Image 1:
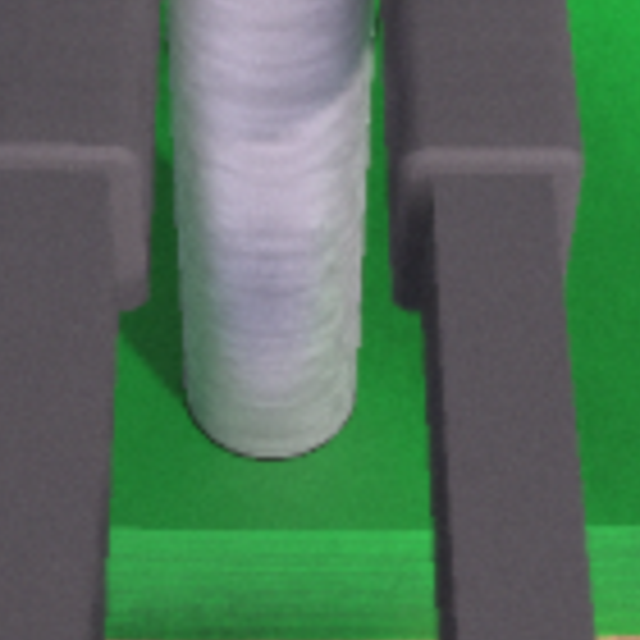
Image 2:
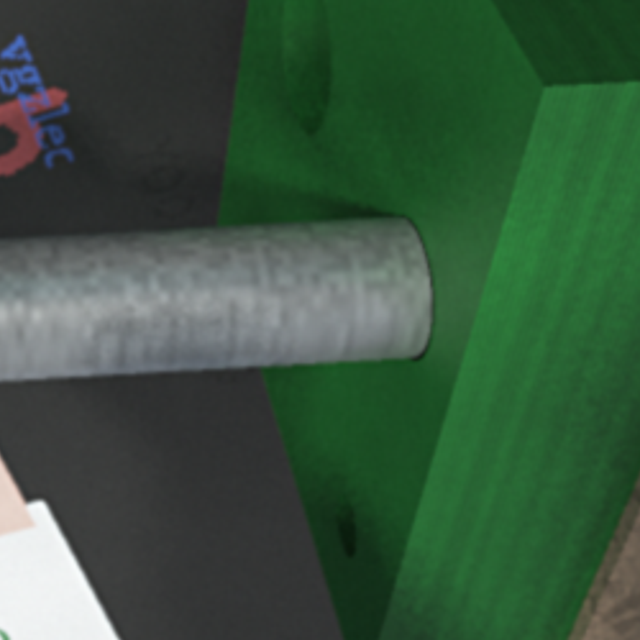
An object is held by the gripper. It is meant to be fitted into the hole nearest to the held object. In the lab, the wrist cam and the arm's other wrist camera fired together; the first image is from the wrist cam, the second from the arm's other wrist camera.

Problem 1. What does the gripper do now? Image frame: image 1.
It's lined up and straight, so push it straight in.
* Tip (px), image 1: (270, 385)
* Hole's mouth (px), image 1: (269, 386)
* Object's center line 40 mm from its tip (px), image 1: (270, 72)
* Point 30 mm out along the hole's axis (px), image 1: (268, 162)
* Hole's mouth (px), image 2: (407, 287)
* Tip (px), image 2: (405, 286)
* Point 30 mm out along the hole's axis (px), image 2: (91, 304)
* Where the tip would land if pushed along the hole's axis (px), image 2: (407, 286)
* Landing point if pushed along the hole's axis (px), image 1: (270, 386)
